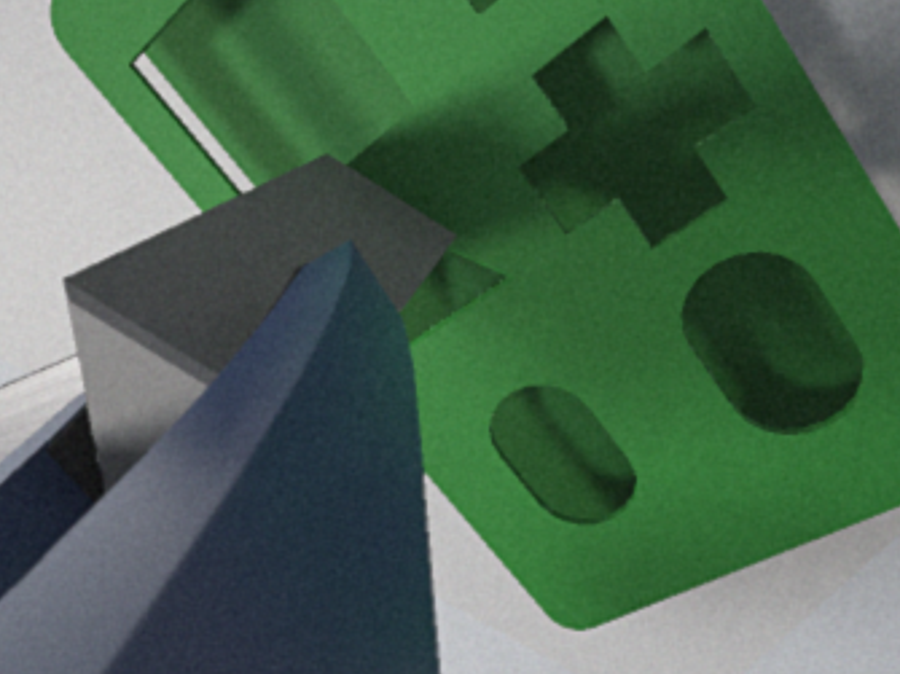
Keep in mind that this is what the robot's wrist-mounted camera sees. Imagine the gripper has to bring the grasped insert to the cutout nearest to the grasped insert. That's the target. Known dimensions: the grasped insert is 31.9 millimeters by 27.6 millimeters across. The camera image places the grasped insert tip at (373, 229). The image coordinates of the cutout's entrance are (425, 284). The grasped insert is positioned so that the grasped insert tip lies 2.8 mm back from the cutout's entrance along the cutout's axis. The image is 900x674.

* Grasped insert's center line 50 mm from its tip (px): (287, 305)
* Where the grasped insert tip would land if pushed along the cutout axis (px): (377, 225)

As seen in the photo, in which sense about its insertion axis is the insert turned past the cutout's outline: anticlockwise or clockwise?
clockwise

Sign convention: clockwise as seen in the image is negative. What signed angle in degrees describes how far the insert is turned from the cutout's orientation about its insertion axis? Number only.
-9

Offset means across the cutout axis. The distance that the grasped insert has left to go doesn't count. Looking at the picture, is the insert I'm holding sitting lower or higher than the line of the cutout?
higher

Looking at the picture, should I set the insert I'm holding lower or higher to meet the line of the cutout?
lower
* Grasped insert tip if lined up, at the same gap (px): (422, 288)

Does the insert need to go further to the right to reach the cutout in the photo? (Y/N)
Y
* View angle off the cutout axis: 25 degrees

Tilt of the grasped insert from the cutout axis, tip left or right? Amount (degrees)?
Left, 1 degree

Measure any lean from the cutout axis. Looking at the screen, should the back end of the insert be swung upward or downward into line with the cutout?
downward

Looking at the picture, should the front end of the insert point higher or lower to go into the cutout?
higher
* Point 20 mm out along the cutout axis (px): (401, 319)
